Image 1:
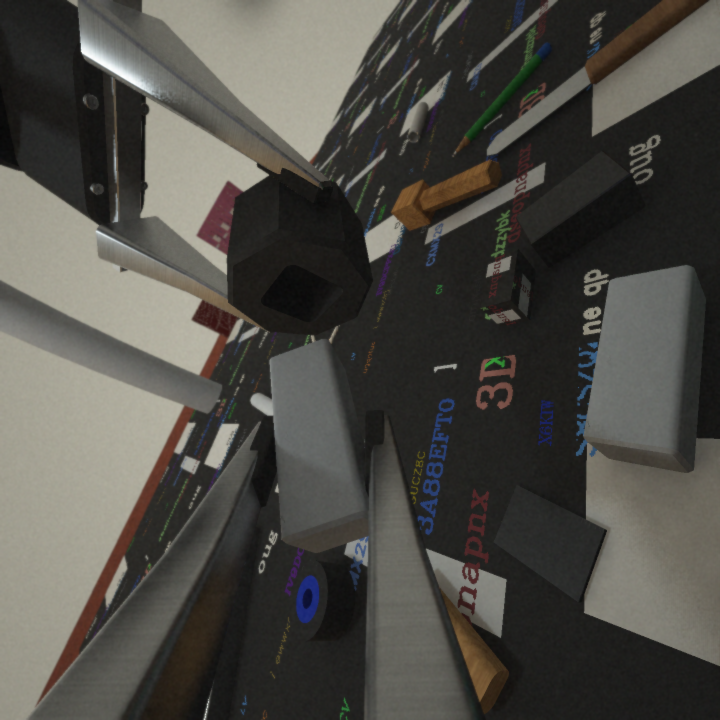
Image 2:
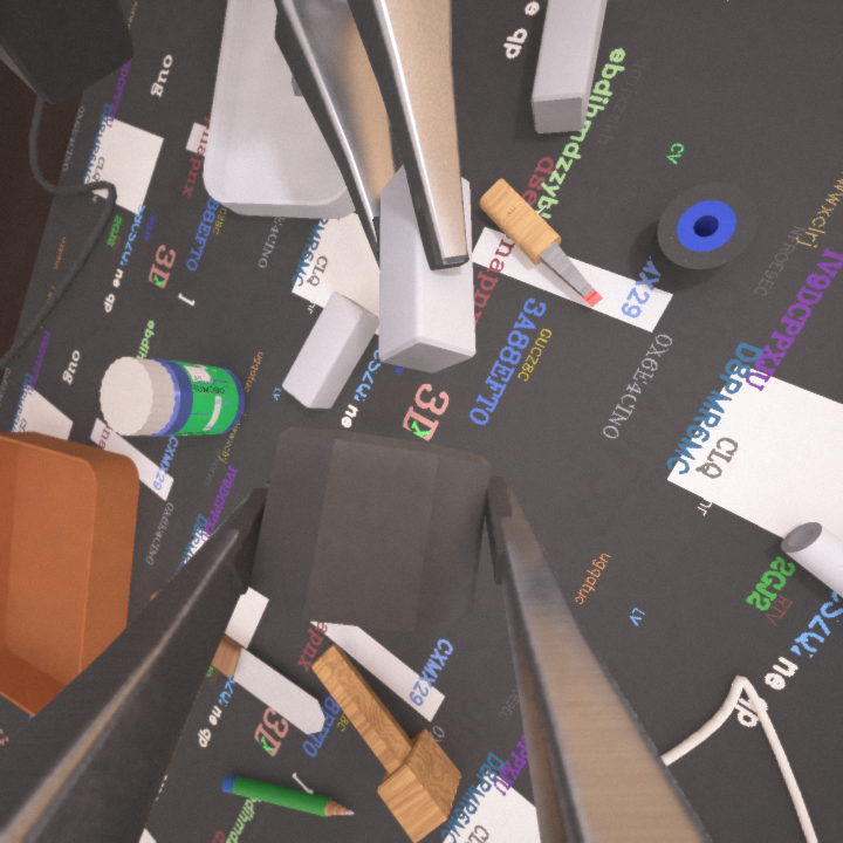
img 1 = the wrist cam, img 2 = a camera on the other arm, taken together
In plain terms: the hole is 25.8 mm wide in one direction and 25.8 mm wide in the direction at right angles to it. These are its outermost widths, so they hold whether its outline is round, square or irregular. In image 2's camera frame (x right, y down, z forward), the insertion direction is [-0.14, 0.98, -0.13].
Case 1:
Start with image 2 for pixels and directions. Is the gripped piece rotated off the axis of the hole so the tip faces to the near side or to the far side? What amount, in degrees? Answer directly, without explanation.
Near side, 3 degrees

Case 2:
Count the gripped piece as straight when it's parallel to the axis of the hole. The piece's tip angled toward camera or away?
toward

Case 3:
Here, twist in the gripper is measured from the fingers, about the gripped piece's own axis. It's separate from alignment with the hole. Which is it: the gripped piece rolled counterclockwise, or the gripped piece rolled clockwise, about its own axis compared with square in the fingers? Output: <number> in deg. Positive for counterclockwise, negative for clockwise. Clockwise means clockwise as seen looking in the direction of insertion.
11

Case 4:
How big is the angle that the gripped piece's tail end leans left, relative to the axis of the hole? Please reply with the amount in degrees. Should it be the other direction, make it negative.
9

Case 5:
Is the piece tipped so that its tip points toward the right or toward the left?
Its tip points toward the right.

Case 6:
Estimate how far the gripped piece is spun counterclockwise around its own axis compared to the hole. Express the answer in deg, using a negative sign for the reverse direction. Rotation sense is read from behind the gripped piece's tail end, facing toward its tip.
-36

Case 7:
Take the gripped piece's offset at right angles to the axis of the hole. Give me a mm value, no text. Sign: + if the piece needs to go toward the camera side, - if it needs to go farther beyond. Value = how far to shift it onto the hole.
3.2
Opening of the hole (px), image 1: (302, 296)
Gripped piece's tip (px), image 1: (309, 363)
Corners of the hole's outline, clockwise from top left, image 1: (289, 261), (346, 289), (311, 324), (257, 303)
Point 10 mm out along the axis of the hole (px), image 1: (302, 315)
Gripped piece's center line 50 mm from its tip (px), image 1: (330, 495)
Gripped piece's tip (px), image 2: (426, 359)
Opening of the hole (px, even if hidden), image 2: (390, 444)
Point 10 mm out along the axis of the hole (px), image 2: (396, 411)
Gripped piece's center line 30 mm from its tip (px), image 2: (425, 270)
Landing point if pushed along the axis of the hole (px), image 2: (413, 448)
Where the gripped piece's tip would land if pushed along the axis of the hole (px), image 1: (306, 308)
